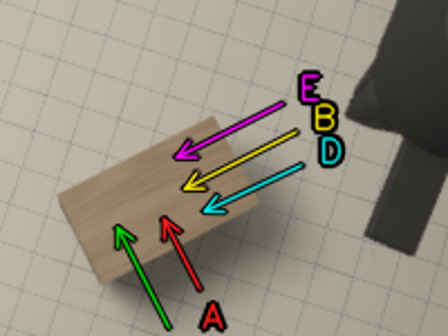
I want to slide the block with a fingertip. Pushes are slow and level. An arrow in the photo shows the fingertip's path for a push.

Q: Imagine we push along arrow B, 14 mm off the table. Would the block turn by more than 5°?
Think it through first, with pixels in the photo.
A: The push goes from [296, 132] to [185, 188].
In the photo, it goes mostly left.
The center of mass is at [153, 203]. Projected to the push's height, it's at [150, 206].
The push's line passes through the center of mass.
Pushing left, through the center of mass, slides it with almost no turn.
Answer: No.
